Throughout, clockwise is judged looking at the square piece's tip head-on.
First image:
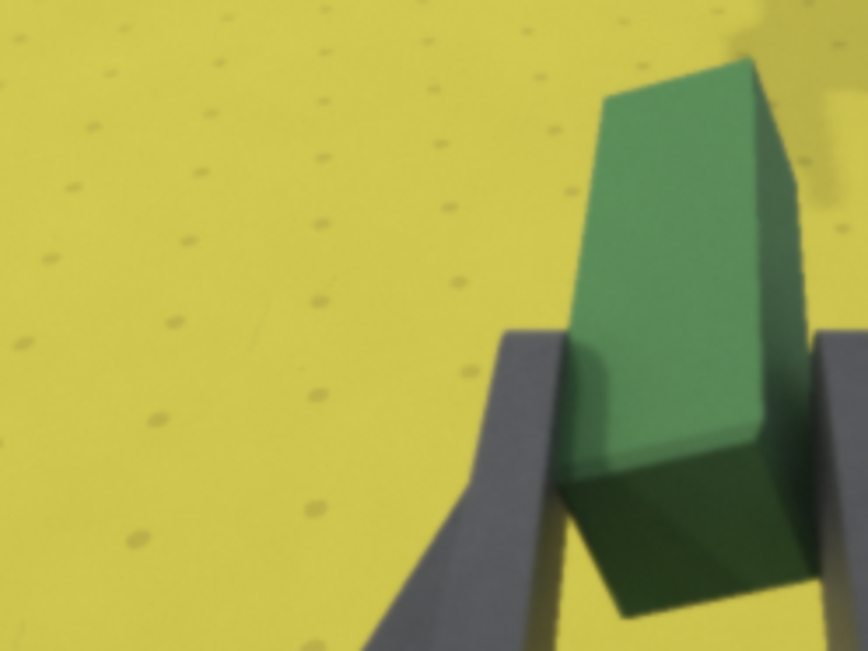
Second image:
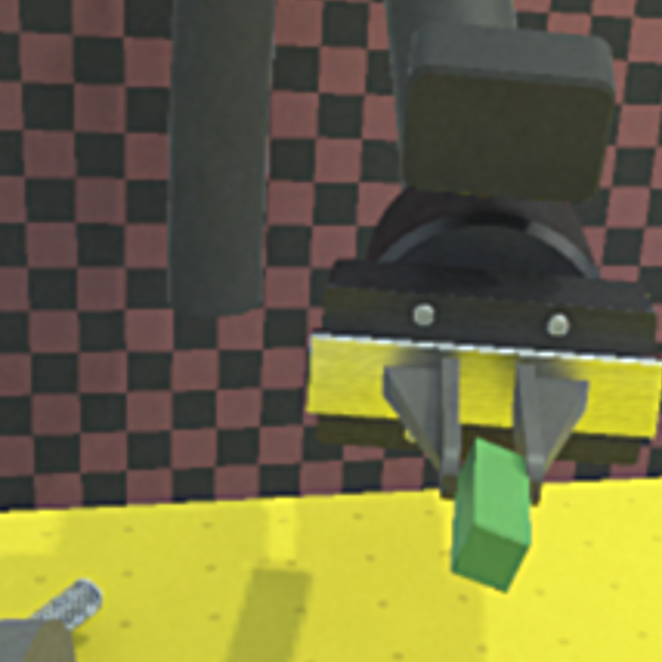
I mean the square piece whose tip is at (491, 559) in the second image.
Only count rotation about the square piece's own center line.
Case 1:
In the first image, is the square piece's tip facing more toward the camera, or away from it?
away
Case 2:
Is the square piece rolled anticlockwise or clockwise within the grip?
clockwise
